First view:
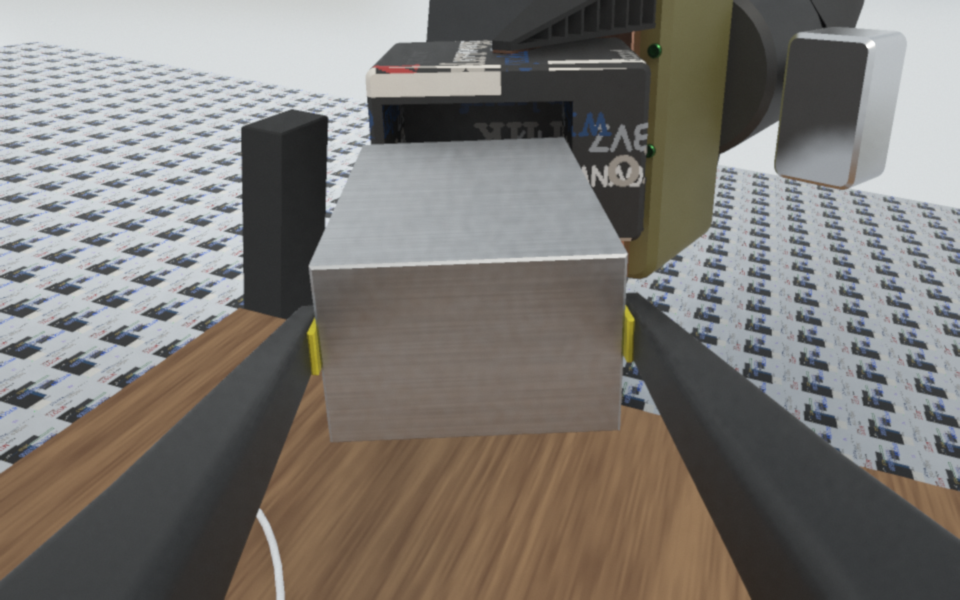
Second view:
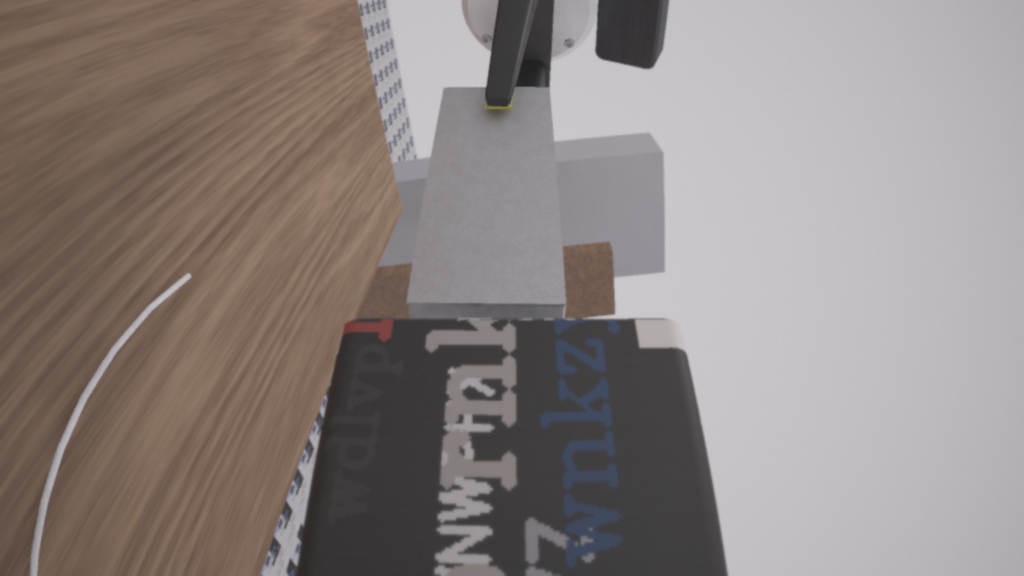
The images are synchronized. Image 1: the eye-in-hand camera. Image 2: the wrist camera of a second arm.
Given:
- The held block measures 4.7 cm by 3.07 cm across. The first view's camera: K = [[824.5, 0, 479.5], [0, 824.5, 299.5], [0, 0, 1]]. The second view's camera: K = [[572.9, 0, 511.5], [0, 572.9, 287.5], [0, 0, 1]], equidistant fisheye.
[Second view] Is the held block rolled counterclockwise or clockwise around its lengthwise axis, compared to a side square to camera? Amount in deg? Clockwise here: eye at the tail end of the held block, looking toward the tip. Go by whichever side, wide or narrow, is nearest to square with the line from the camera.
clockwise, 2.5 degrees
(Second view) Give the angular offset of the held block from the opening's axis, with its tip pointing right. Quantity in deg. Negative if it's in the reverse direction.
-0.3
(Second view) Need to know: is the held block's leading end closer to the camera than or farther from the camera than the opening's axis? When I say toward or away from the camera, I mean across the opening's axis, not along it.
farther
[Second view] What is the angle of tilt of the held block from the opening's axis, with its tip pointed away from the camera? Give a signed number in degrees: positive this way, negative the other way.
3.3
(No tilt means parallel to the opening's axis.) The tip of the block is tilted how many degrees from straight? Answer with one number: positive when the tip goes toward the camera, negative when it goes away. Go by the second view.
-3.3°
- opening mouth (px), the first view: (478, 165)
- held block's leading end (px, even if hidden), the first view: (466, 203)
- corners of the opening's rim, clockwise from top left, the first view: (381, 104), (573, 100), (570, 223), (390, 225)
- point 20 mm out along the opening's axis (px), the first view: (476, 186)
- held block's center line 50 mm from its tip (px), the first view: (469, 282)
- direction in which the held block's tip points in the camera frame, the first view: [-0.03, -0.40, 0.92]
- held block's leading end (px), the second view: (489, 368)
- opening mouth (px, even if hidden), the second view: (503, 454)
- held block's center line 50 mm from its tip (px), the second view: (494, 212)
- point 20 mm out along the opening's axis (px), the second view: (504, 371)
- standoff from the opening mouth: 22.3 mm
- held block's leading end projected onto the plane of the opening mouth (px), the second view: (486, 459)
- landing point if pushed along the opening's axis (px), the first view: (469, 178)
